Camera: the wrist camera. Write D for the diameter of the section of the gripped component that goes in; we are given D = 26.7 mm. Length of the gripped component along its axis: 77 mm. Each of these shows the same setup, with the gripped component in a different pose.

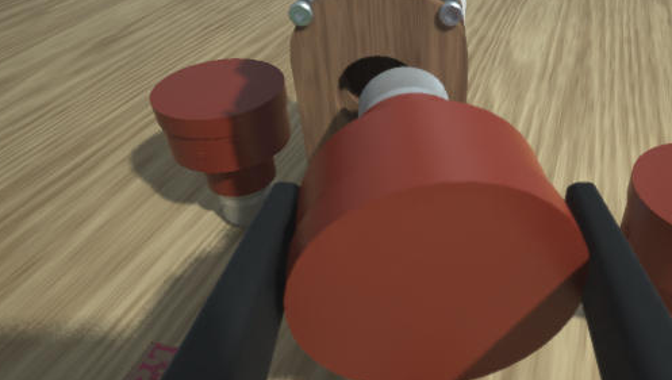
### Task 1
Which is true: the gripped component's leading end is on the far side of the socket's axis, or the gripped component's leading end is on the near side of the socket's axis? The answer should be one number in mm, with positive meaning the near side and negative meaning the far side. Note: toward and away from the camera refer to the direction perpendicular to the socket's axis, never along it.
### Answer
3.4
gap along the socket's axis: 5.0 mm

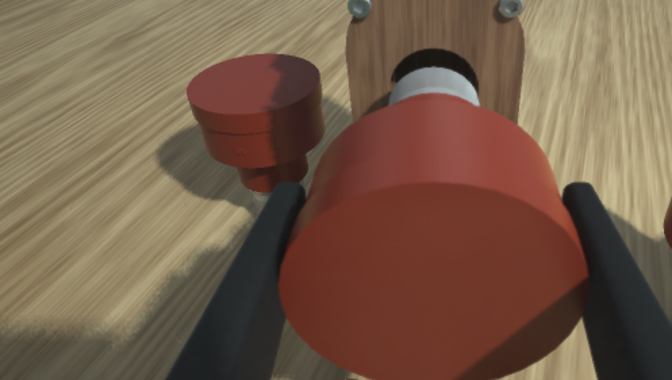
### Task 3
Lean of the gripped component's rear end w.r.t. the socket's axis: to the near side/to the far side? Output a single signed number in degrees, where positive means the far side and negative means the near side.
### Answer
0
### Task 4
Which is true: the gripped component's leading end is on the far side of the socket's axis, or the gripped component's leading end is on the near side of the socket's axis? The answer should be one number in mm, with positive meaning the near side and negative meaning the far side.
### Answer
-0.2
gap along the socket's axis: 4.9 mm
